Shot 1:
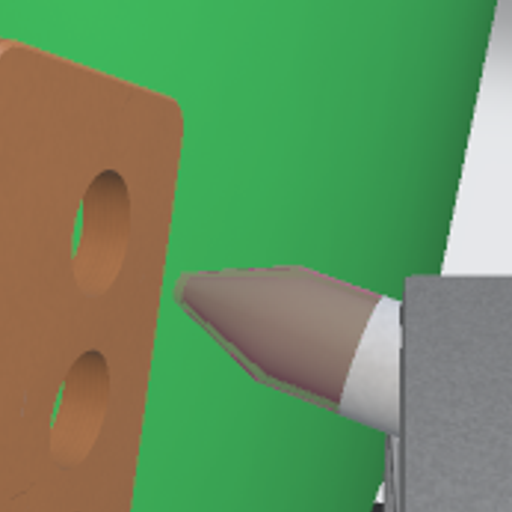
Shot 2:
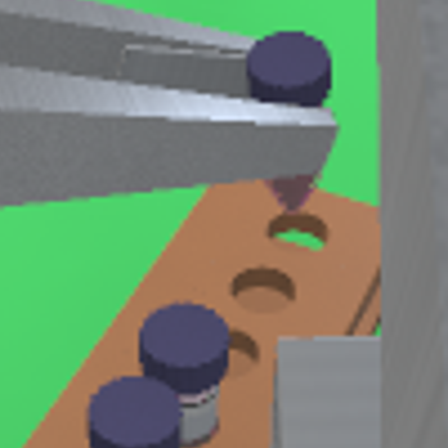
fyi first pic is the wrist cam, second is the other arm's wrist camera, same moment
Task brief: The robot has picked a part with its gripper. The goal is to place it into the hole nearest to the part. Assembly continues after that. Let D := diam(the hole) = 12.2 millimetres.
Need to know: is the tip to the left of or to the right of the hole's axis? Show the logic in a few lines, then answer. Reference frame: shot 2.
Tip at [292, 209], hole at [298, 232]
Gap along the axis ≈ 8.5 mm
Pushed straight in, it lands at [289, 242]
Its miss has a component of 7.6 px to the left
Scale that way ≈ 5.21 px/mm
Offset = 7.6 / 5.21 = 1.5 mm
Answer: left

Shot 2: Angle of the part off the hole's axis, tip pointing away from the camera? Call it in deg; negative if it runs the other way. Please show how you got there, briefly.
If it were straight, the part would be seen about 49° from end-on
It's seen about 42° from end-on
Its tail end leans 49 - 42 = 7° nearer to the camera, so its tip points further from the camera
Answer: 7

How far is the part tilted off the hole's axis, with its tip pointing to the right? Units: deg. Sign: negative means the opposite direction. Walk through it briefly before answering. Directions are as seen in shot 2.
Tip at [292, 209]
30 mm back along its center line: [289, 92]
If it were straight, that would be at [302, 78]
The difference has a component of 11.9 px to the left
At about 5.79 px/mm, that's 11.9 / 5.79 = 2.1 mm
Its tail end leans asin(2.1 / 30) = 4° that way, so its tip points to the right
Answer: 4

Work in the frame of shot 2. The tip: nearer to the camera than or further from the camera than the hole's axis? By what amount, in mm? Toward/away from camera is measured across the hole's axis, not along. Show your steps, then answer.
Shot 2: tip at [292, 209], hole at [298, 232]
Shot 1: tip at [180, 286], hole at [103, 234]
Let g be the gap along the axis, d the offset away from shot 2's camera, and s the offset to the right in shot 2
s ≈ -1.5 mm
In shot 2 it looks 4.3 mm out along the axis: 0.75 g + 0.67 d = 4.3
In shot 1 it looks 7.7 mm out along the axis: 0.91 g - 0.17 d + 0.38 s = 7.7
Solving: g = 8.5 mm, d = -3.1 mm
Answer: nearer, 3.1 mm
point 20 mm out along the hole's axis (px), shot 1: [304, 275]
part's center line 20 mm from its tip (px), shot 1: [378, 361]
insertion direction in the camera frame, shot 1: [-0.96, -0.21, 0.16]
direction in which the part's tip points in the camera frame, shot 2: [0.07, 0.73, 0.68]
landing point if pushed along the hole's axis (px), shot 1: [96, 269]
